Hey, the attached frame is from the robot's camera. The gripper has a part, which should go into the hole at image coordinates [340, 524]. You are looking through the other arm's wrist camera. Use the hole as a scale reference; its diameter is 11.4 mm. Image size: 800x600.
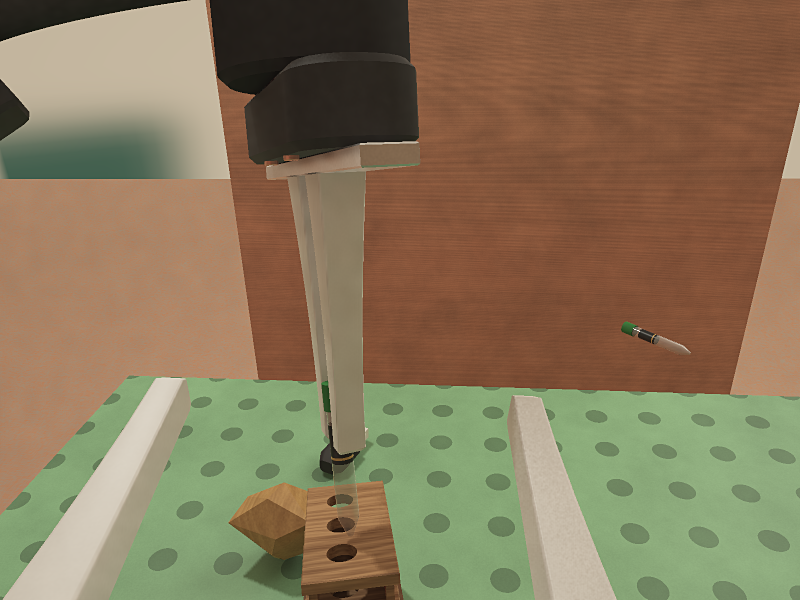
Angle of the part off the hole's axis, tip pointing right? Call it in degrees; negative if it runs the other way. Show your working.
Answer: Tip at [350, 535]
20 mm back along its center line: [345, 484]
If it were straight, that would be at [346, 486]
The difference has a component of 1.5 px left
At about 2.67 px/mm, that's 1.5 / 2.67 = 0.6 mm
Its back end leans asin(0.6 / 20) = 2° that way, so its tip points right
Answer: +2
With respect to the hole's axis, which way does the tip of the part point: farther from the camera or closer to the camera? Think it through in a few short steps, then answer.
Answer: If it were straight, the part would be seen about 59° from end-on
It's seen about 64° from end-on
Its back end leans 64 - 59 = 5° farther from the camera, so its tip points closer to the camera
Answer: closer
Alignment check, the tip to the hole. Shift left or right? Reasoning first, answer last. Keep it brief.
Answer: Tip at [350, 535], hole at [340, 524]
Gap along the axis ≈ 2.5 mm
Pushed straight in, it lands at [350, 541]
Its miss has a component of 8.9 px right
Scale that way ≈ 2.57 px/mm
Offset = 8.9 / 2.57 = 3.5 mm
Answer: left
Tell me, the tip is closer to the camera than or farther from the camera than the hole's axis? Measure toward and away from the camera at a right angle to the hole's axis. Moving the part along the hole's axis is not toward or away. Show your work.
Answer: Tip at [350, 535], hole at [340, 524]
Gap along the axis ≈ 2.5 mm
Pushed straight in, it lands at [350, 541]
Its miss has a component of 17.6 px closer to the camera
Scale that way ≈ 1.4 px/mm
Offset = 17.6 / 1.4 = 12.6 mm
Answer: closer
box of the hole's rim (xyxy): [326, 517, 354, 532]
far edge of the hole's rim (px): [340, 517]
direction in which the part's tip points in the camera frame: [0.09, 0.99, 0.10]
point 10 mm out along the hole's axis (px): [339, 501]
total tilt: 6°
